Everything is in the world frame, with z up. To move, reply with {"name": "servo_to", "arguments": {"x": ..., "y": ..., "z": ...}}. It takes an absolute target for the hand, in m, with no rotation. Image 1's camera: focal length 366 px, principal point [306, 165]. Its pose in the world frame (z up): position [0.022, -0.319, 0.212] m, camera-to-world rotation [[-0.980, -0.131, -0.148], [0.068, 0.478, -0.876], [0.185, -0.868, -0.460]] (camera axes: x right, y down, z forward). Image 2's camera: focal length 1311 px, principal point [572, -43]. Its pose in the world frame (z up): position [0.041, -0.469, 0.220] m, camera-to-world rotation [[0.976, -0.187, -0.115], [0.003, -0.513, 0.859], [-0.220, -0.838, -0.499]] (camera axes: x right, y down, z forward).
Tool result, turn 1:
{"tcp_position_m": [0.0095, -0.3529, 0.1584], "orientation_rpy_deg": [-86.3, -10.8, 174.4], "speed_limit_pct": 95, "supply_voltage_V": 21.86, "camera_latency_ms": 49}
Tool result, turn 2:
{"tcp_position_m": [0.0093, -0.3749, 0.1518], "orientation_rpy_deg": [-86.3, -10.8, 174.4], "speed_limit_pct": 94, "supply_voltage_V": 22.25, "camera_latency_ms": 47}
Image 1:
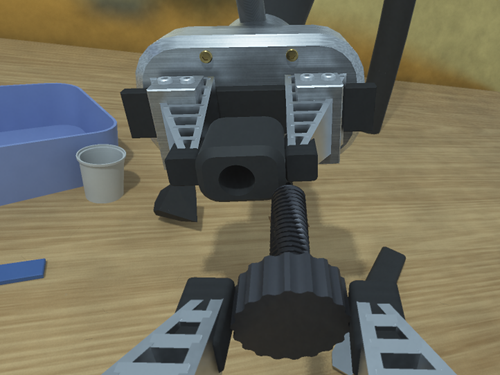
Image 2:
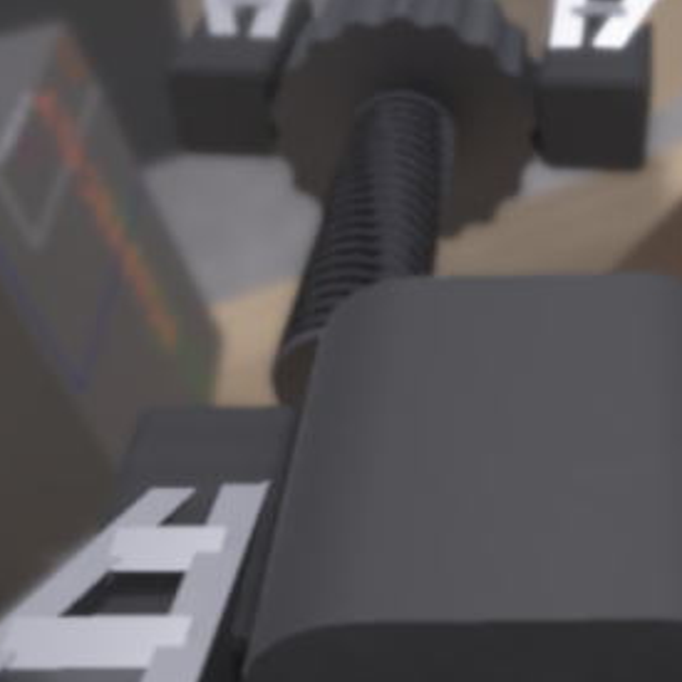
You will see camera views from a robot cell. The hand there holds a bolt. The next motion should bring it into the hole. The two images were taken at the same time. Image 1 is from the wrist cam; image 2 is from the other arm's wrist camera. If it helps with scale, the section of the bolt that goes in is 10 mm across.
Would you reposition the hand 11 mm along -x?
{"name": "servo_to", "arguments": {"x": -0.0017, "y": -0.3749, "z": 0.1518}}
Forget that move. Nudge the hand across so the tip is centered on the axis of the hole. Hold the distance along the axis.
{"name": "servo_to", "arguments": {"x": 0.0245, "y": -0.3749, "z": 0.1535}}
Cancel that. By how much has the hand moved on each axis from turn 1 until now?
[-0.0002, -0.0220, -0.0066]
